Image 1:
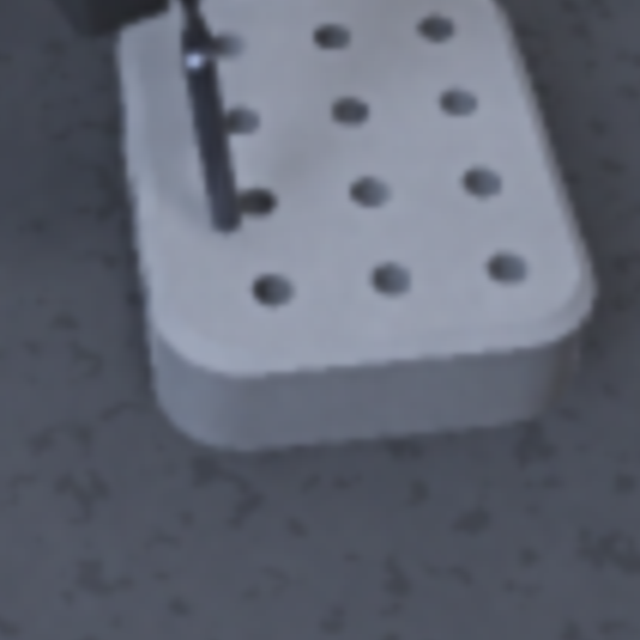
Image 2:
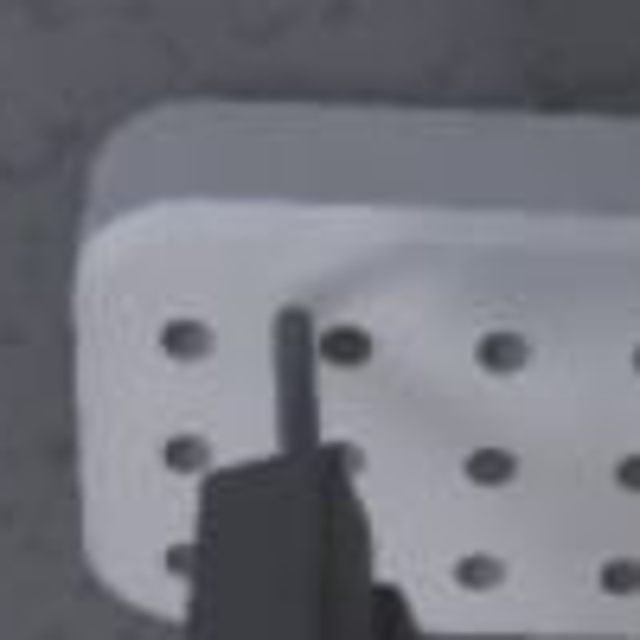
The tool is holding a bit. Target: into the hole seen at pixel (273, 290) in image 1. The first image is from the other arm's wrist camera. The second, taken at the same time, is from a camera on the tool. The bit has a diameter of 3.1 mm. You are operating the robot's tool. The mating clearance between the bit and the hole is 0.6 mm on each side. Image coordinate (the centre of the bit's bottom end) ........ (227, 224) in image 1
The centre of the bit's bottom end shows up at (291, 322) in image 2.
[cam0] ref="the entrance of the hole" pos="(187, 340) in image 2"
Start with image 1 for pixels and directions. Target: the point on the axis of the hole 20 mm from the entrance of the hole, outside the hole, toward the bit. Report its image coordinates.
(279, 147)

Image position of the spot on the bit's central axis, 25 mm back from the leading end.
(194, 31)

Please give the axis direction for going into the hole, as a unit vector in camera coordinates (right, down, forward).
[-0.01, 0.64, 0.77]

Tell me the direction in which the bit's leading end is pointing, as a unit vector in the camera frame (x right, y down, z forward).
[0.12, 0.67, 0.73]

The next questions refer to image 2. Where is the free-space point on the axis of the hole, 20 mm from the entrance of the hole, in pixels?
(170, 527)

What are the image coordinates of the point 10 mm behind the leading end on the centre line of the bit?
(296, 399)

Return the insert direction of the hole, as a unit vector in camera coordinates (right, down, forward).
[0.02, -0.67, 0.75]

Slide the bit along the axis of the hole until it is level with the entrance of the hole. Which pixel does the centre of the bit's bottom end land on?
(292, 308)

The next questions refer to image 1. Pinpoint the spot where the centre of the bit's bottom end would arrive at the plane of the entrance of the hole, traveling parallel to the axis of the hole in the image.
(227, 235)

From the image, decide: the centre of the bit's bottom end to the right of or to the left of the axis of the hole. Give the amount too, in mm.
left, 4.8 mm

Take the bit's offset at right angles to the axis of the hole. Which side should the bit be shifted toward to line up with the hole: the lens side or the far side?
the lens side

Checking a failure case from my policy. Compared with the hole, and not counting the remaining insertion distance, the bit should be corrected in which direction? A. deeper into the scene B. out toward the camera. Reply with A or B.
B
